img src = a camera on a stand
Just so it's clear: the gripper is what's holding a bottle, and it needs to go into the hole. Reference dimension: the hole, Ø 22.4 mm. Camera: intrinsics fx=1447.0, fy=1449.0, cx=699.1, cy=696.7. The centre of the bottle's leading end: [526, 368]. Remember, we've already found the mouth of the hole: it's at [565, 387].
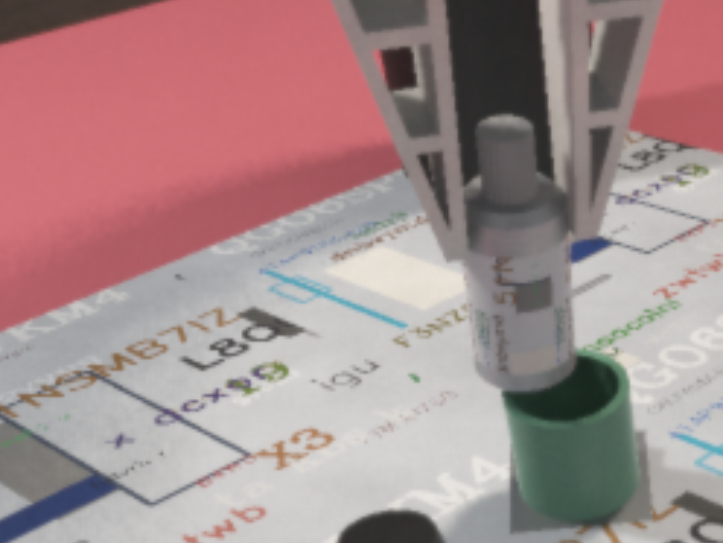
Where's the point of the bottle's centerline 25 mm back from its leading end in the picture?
[516, 259]
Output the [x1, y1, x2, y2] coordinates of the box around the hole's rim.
[512, 354, 619, 421]
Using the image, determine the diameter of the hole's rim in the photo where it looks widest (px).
108
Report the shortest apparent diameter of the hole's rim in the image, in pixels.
65
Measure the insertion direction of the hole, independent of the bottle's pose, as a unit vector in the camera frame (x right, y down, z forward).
[0.05, 0.65, 0.75]
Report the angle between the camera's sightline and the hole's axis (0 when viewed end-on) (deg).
53.6
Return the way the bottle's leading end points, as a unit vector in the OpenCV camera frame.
[-0.01, 0.68, 0.74]
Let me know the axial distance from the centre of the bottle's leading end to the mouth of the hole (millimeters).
3.2
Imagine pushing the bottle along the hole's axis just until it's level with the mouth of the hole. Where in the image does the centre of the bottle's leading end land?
[528, 381]
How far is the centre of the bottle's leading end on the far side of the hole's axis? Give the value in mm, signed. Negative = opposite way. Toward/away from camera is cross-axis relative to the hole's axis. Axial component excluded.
3.9
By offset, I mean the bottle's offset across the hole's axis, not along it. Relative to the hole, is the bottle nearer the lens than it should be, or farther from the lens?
Farther
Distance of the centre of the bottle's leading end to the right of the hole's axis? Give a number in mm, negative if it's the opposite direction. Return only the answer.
-7.4
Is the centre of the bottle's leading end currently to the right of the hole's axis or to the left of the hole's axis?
Left
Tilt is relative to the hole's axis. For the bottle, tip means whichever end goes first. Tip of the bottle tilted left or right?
Left
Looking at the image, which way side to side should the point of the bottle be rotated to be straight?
Right
